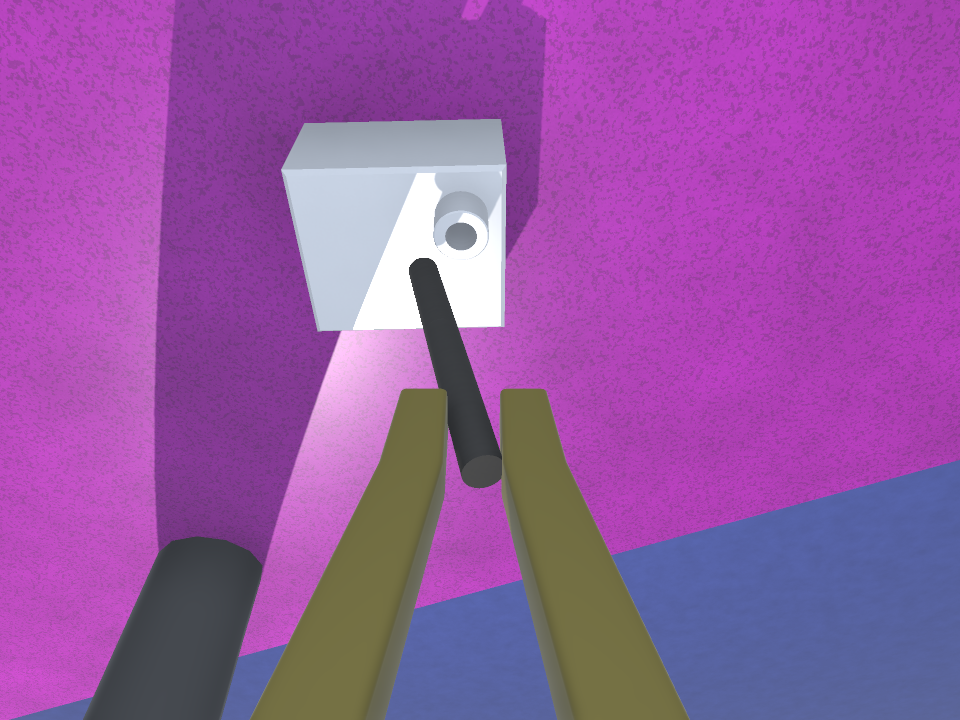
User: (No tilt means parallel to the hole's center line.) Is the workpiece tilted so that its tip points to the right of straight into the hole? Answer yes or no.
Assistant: no
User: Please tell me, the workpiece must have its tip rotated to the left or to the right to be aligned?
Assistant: To the right.
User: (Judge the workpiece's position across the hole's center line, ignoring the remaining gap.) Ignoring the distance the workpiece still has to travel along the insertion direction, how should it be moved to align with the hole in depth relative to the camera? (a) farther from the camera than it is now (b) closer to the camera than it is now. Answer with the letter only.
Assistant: b
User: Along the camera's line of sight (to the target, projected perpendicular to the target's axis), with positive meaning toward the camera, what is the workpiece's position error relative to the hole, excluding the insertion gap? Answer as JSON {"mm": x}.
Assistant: {"mm": -6.7}
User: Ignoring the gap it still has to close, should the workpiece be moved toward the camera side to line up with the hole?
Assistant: Yes
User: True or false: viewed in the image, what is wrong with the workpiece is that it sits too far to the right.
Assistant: False
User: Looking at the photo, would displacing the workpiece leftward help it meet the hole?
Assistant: No
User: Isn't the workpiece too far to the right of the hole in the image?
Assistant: No
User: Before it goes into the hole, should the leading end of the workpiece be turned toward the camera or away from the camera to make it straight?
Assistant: toward
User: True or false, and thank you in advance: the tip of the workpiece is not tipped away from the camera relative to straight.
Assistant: False
